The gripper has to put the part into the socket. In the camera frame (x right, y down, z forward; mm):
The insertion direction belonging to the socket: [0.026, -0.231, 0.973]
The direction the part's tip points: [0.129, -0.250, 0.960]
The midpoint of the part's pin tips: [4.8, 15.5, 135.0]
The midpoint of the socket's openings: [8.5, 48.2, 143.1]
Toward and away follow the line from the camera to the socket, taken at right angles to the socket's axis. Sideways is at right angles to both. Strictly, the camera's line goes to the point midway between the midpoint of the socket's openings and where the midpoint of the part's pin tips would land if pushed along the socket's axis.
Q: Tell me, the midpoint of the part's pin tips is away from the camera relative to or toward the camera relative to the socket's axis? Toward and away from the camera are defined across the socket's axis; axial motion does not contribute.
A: toward

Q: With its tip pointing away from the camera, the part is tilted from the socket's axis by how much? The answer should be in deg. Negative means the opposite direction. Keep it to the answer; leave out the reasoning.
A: -1

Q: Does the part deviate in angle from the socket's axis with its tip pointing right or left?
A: right

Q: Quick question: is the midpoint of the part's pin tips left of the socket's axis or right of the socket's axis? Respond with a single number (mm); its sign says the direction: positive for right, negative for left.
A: -1.9
